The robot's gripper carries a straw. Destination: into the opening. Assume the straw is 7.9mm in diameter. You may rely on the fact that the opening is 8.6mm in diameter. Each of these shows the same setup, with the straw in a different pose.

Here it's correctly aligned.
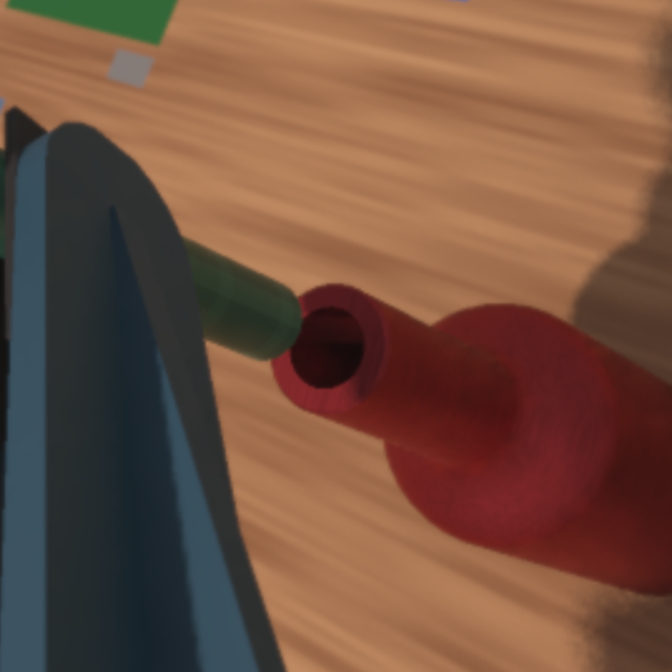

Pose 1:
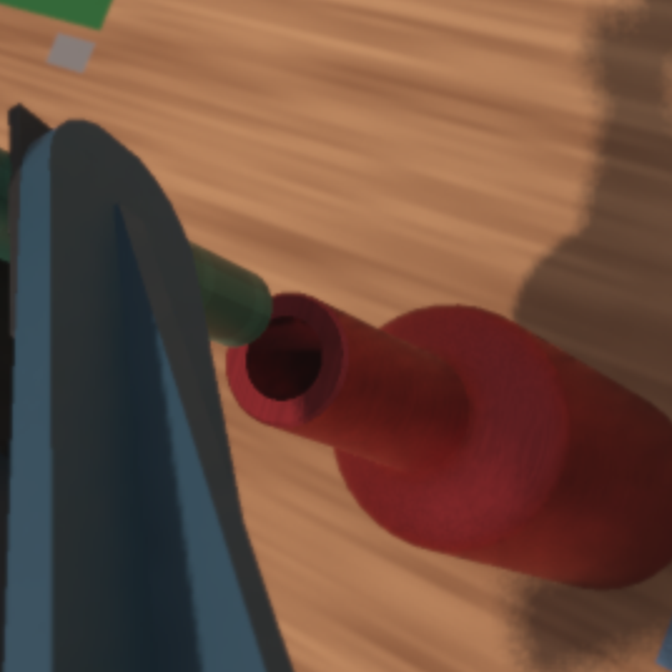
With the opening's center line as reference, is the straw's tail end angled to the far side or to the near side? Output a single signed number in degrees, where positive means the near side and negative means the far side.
3
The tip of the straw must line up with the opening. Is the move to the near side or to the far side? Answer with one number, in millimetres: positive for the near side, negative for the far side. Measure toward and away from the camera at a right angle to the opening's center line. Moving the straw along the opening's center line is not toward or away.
3.5
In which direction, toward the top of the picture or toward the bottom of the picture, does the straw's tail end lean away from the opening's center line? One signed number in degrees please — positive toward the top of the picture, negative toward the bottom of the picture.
0
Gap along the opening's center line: 6.1 mm

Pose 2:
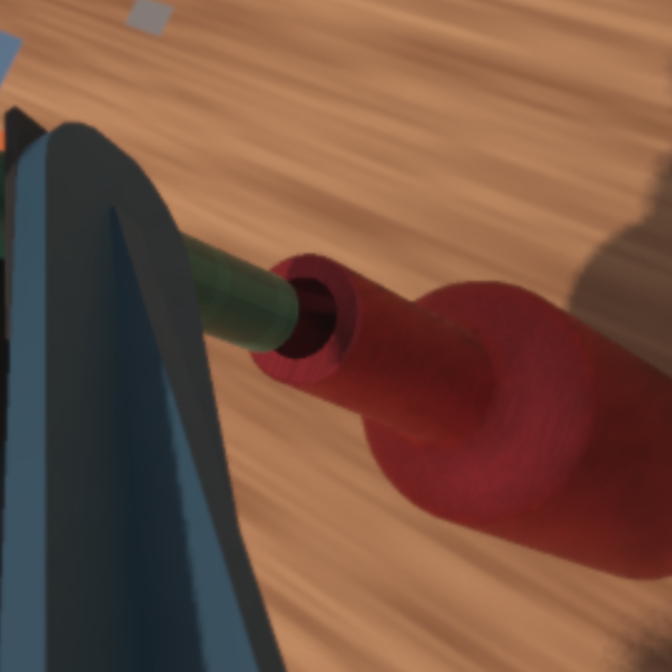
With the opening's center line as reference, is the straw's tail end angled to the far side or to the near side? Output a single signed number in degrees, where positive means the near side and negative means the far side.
2
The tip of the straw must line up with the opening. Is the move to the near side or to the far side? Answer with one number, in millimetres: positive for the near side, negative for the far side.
-1.1
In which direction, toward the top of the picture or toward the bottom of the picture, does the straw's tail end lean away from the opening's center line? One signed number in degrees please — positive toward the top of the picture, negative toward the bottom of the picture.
-1
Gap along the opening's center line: 7.9 mm

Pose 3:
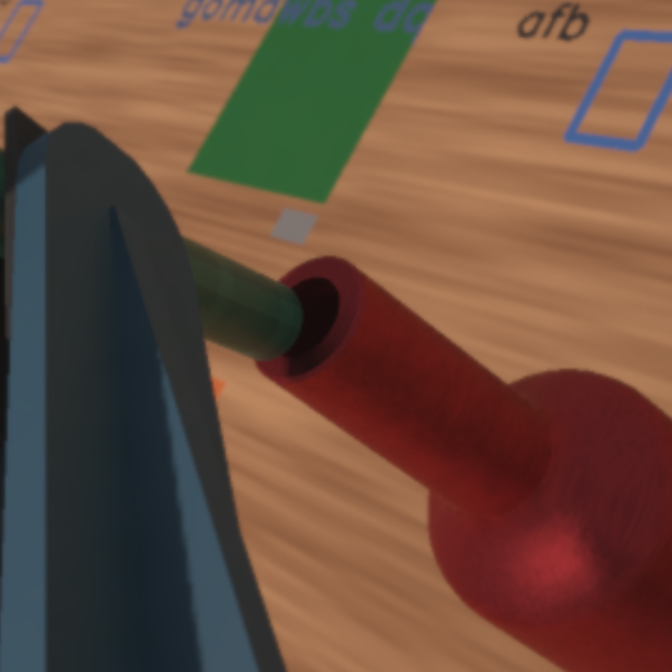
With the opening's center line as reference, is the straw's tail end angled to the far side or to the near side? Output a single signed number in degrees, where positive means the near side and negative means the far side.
18
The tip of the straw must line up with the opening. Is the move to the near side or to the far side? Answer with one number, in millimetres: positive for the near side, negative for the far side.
2.3
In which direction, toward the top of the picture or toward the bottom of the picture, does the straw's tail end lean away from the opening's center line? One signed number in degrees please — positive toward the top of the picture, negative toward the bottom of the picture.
-7
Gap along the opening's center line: 1.4 mm

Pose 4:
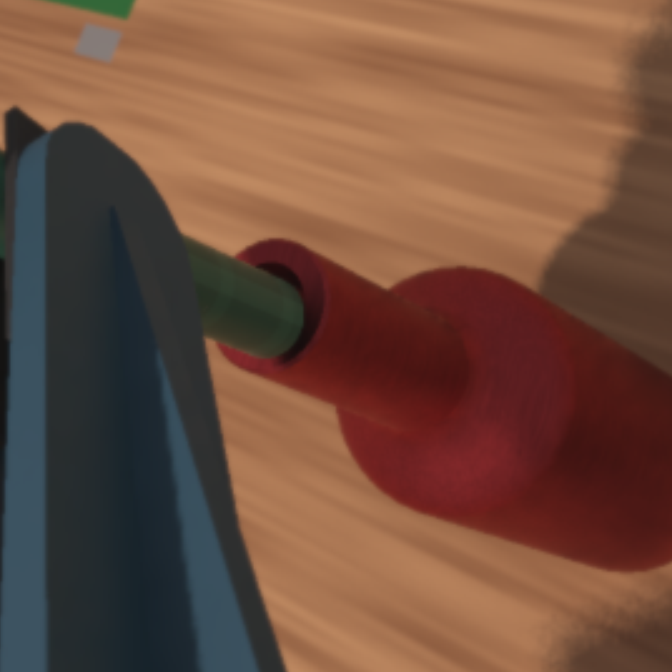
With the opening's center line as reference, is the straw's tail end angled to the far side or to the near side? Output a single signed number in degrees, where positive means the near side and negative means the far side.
0
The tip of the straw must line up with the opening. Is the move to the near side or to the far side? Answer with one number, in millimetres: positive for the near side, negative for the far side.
-1.8
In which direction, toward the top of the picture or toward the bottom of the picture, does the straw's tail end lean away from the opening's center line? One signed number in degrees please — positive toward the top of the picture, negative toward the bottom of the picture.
-1
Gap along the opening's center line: 1.4 mm

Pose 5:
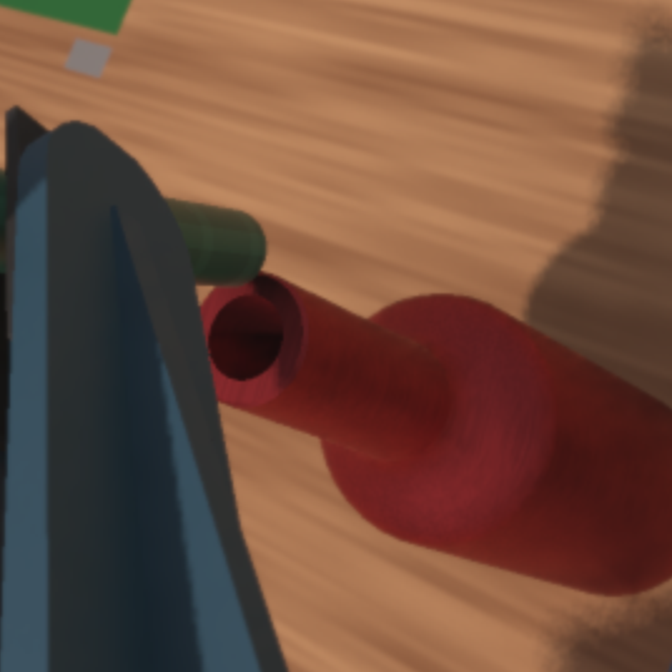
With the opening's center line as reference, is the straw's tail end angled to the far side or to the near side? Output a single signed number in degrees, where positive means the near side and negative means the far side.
12
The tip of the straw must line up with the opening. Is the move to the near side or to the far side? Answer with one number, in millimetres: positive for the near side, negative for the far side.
5.1
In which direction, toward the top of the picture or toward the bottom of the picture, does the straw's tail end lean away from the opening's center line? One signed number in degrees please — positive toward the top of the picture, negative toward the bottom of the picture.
-9
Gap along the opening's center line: 1.2 mm

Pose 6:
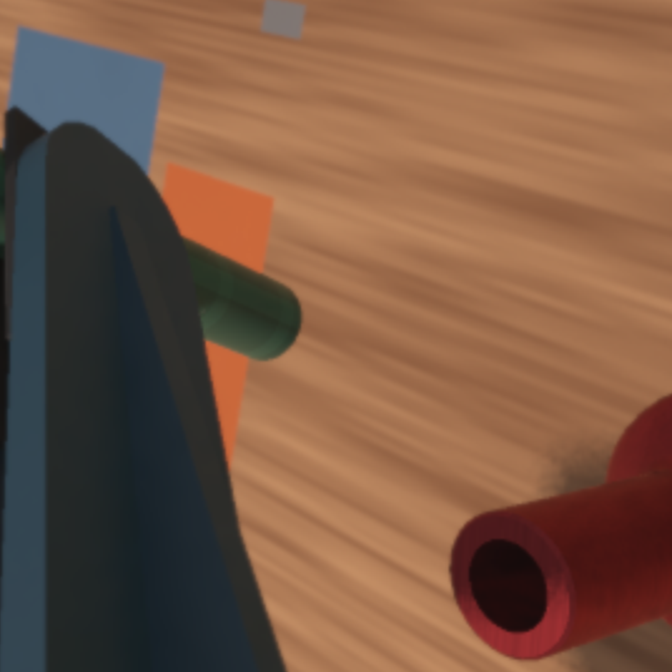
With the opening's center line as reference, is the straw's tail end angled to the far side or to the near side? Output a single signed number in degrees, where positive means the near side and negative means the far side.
16
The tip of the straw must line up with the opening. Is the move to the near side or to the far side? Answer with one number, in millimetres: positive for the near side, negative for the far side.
7.1
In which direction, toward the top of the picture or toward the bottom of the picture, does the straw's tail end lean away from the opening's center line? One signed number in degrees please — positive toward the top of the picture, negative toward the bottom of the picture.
14
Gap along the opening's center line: 16.4 mm
